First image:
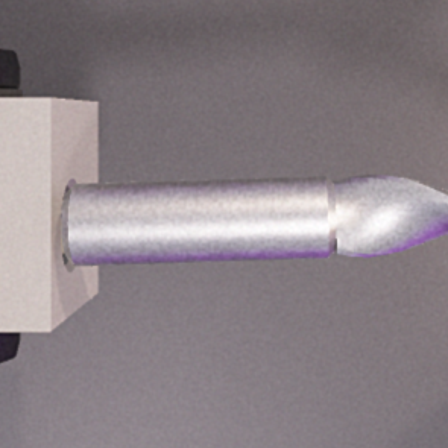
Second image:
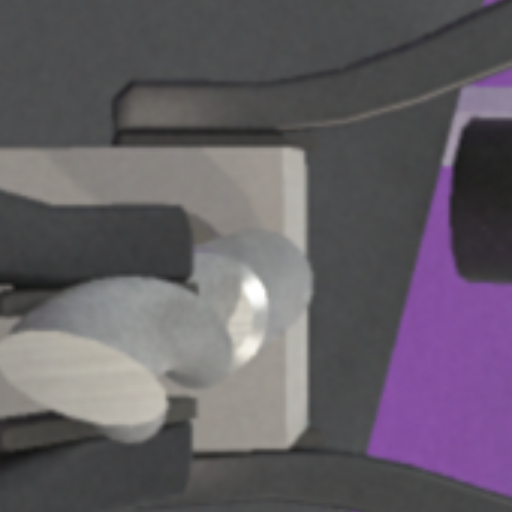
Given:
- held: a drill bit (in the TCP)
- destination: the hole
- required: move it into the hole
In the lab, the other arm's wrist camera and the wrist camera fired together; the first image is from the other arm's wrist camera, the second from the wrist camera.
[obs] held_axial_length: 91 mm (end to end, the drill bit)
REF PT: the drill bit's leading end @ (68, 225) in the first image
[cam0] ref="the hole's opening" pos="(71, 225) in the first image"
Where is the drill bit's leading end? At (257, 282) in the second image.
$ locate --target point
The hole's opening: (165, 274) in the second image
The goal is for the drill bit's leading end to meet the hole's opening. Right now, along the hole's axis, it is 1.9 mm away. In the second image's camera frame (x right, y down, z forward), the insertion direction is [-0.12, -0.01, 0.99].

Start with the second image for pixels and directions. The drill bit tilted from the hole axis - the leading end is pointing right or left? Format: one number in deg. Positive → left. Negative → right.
-1
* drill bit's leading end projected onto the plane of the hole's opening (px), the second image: (259, 282)
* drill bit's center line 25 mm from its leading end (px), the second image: (224, 301)
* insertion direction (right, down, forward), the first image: [-1.00, 0.00, 0.00]
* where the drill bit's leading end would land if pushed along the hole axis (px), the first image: (55, 225)
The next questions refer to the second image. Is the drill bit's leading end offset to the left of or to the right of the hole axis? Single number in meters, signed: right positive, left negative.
0.0107
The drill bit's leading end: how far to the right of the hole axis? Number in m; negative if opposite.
0.0107
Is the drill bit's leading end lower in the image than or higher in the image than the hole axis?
lower
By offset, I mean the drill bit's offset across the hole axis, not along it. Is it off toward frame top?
No
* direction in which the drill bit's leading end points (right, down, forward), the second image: [-0.10, -0.04, 0.99]
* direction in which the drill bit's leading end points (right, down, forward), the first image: [-1.00, 0.03, -0.02]
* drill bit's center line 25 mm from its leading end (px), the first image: (232, 220)
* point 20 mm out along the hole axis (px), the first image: (194, 225)
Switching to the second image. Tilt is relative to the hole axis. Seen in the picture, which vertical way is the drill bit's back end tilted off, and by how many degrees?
Down, 2°
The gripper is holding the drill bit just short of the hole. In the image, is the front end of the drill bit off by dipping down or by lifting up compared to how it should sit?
up
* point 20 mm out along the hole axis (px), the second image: (134, 281)
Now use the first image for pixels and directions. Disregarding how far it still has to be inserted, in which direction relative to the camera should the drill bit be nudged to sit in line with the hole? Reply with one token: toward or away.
away
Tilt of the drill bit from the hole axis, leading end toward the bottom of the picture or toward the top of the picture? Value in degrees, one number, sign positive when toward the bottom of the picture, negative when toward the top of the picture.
2
